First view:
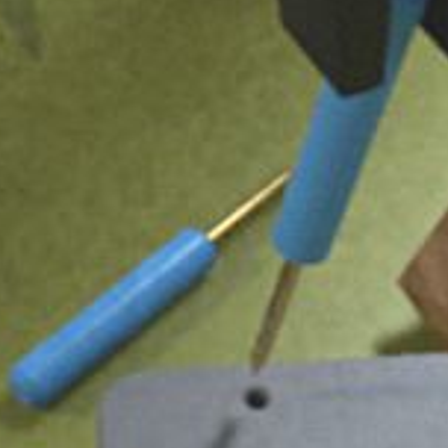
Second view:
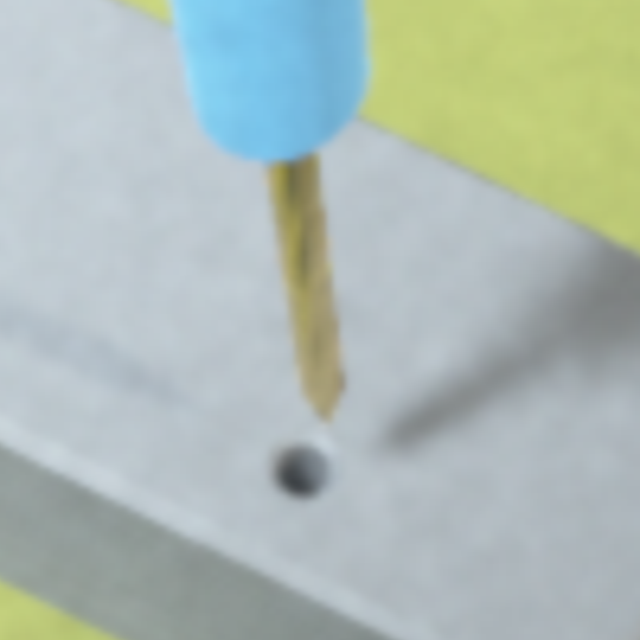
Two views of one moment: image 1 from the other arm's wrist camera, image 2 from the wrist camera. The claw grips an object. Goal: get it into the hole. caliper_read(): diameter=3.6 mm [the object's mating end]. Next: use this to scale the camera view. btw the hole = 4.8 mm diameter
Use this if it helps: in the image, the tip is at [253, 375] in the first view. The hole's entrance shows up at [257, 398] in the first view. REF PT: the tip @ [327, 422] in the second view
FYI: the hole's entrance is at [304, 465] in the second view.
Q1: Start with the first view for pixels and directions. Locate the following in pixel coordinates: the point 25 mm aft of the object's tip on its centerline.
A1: [283, 290]

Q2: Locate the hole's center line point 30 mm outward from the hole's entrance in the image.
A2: [266, 308]

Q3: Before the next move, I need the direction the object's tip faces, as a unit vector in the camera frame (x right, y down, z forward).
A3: [-0.24, 0.60, 0.76]

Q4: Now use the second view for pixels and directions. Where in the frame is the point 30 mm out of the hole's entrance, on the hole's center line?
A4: [353, 237]

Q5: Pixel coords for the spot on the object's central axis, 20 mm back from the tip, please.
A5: [305, 264]

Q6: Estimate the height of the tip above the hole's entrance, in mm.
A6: 8.0

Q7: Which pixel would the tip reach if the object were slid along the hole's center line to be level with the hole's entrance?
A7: [316, 473]

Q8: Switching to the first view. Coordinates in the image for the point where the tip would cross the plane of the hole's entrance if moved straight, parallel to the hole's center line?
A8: [250, 397]

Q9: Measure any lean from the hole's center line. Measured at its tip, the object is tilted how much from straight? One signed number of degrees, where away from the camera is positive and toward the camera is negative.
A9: -6°

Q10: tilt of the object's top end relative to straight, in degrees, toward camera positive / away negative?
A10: -6°

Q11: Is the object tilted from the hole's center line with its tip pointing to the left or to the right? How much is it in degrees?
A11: 10 degrees left

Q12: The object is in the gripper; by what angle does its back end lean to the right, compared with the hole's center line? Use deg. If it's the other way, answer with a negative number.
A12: 10

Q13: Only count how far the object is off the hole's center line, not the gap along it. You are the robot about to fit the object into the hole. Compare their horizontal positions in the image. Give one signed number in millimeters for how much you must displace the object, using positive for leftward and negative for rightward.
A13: -1.3 mm

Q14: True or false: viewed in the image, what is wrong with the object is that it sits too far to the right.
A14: False
